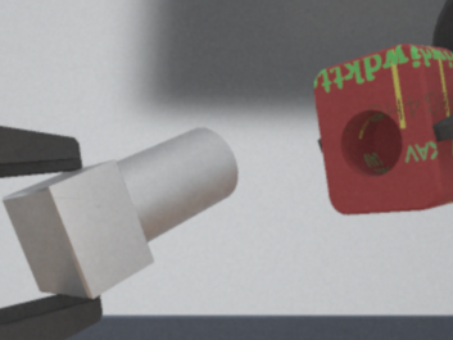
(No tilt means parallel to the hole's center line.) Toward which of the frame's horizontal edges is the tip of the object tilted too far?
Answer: Toward the top edge
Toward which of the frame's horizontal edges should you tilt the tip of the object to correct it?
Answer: Toward the bottom edge
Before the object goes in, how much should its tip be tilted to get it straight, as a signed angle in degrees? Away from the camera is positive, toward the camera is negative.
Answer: -2°
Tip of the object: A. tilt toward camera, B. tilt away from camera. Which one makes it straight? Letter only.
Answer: A
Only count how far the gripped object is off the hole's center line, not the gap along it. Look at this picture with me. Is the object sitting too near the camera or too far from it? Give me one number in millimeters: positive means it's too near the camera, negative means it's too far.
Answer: -3.4 mm
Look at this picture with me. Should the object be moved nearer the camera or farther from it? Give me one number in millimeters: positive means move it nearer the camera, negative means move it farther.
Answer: +3.4 mm
